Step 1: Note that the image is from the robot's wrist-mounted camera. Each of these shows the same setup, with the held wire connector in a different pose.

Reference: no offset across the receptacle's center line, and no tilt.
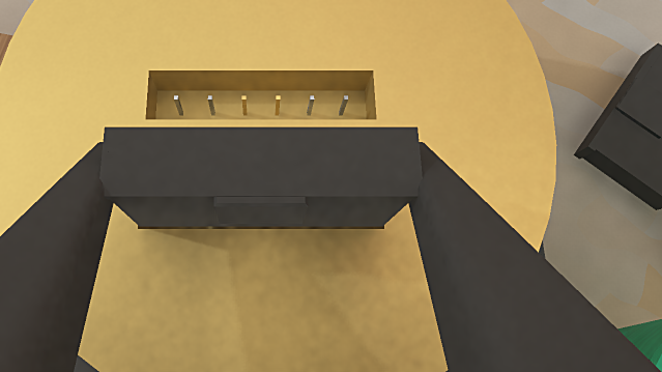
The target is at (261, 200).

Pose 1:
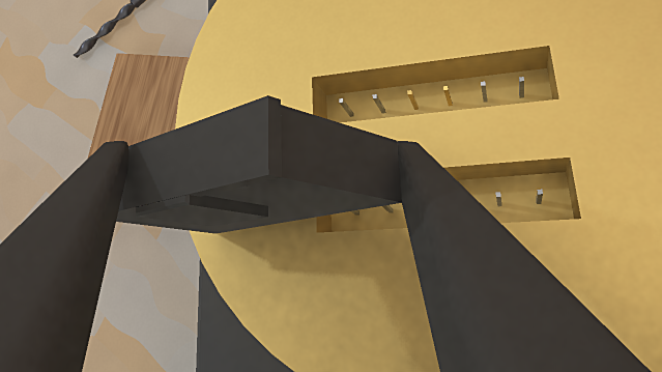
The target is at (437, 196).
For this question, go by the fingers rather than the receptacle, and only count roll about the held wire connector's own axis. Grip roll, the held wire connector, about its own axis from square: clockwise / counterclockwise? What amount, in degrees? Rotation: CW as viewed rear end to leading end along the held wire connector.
0°
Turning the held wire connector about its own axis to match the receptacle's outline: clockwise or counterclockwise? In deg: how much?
0°
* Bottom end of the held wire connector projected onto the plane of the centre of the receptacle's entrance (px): (312, 202)
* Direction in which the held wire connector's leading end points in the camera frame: [0.73, 0.25, 0.63]
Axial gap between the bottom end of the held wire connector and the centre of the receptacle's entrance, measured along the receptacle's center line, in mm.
Unclear when looking along the axis: about 1 to 13 mm. A look from the side would settle it.

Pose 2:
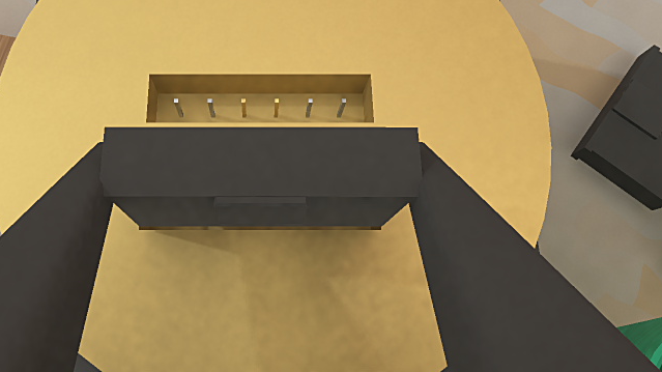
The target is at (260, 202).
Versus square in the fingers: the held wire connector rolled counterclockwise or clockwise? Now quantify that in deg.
0°
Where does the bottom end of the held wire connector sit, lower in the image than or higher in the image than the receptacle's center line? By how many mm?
0 mm
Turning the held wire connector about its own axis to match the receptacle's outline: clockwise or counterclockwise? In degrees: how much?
0°
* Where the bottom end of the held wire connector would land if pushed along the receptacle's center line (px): (260, 202)
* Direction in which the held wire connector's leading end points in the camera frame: [0.00, 0.38, 0.93]
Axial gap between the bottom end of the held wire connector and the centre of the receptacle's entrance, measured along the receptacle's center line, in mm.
Unclear when looking along the axis: about 0 to 6 mm. A look from the side would settle it.

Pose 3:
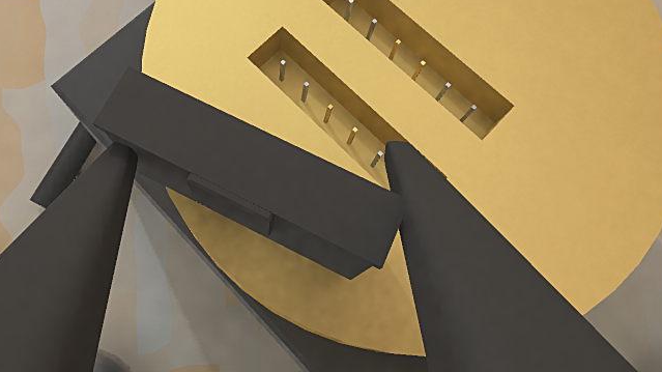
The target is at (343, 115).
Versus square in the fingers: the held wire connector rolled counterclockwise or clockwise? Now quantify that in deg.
Clockwise, 26°
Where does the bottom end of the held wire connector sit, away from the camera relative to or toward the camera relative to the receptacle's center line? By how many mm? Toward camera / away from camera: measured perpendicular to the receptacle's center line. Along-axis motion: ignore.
Toward, 19 mm
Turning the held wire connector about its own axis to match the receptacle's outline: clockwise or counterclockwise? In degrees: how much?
Clockwise, 19°
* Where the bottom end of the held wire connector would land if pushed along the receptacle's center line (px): (251, 203)
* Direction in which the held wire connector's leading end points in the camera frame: [0.00, 0.38, 0.93]
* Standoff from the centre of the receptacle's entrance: 2 mm
